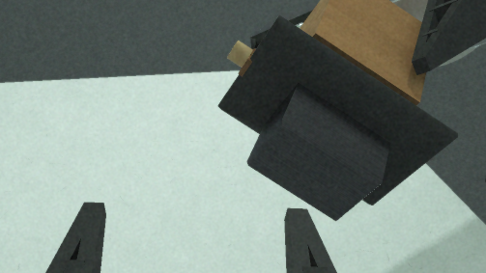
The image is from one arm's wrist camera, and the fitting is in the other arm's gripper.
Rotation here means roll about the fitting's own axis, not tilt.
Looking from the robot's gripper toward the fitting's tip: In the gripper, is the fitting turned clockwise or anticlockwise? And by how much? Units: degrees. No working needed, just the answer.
clockwise, 29 degrees
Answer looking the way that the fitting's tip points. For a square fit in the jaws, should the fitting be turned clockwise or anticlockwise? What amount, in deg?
anticlockwise, 29 degrees
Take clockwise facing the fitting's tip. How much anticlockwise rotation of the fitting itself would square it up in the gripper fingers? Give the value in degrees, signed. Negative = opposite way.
-29
